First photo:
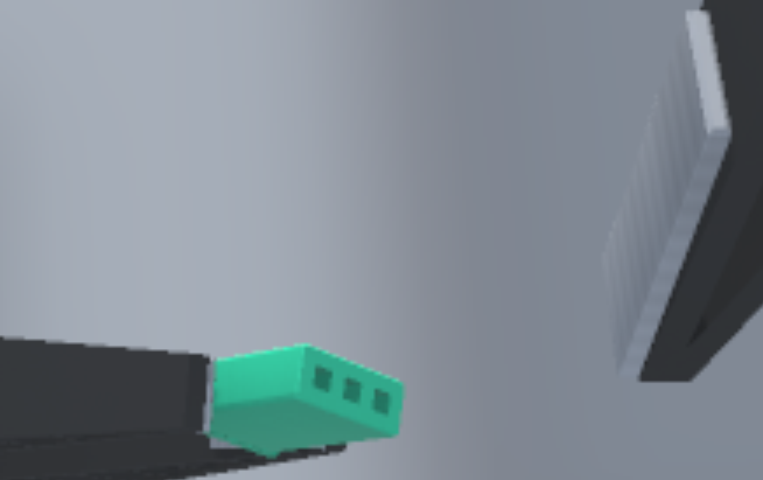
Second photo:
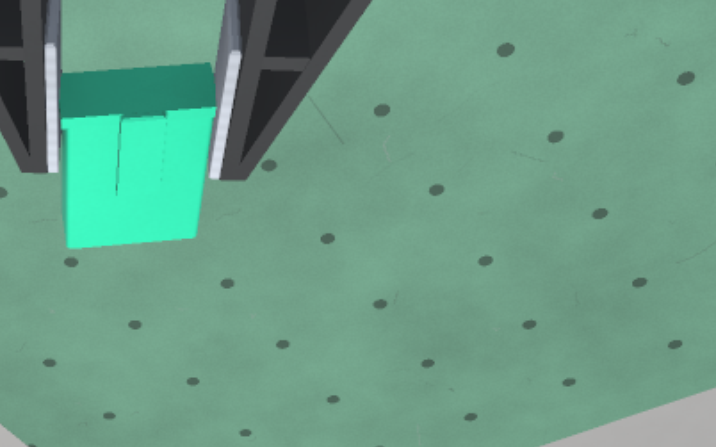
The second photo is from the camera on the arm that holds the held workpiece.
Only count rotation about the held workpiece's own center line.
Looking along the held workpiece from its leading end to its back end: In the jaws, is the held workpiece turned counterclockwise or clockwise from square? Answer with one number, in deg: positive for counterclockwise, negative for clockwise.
-9.2

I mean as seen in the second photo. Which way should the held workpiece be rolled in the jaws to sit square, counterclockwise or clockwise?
Clockwise

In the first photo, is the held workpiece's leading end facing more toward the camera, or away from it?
Toward
